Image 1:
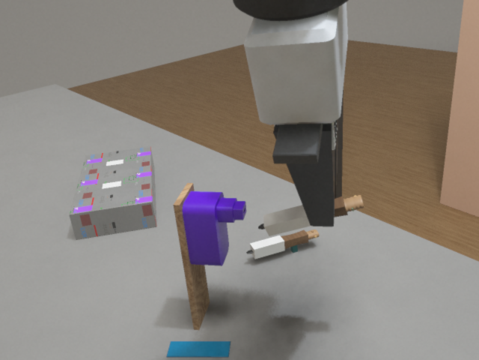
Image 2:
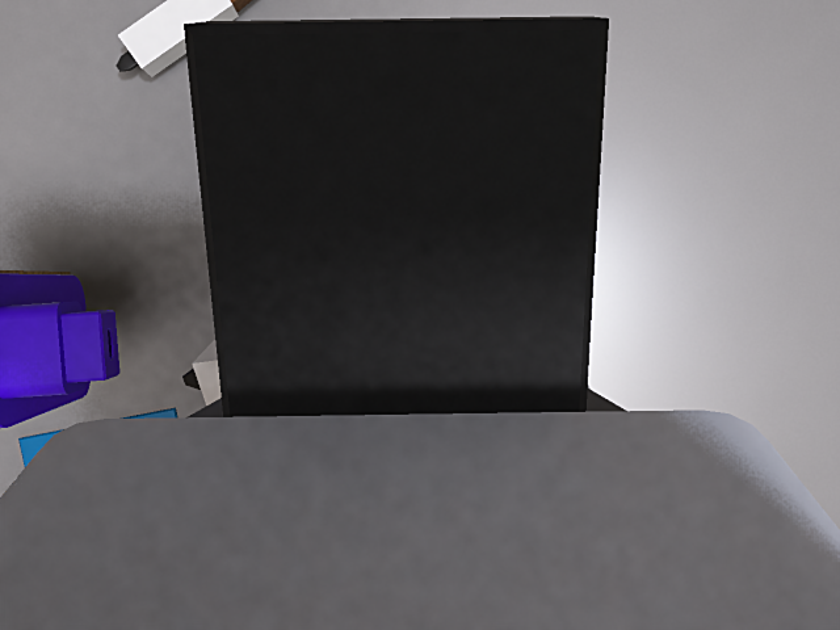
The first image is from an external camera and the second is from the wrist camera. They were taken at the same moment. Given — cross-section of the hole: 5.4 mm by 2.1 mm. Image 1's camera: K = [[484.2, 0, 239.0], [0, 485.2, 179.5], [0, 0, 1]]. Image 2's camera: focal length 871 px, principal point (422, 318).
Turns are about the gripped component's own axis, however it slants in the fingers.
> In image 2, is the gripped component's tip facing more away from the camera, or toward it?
away
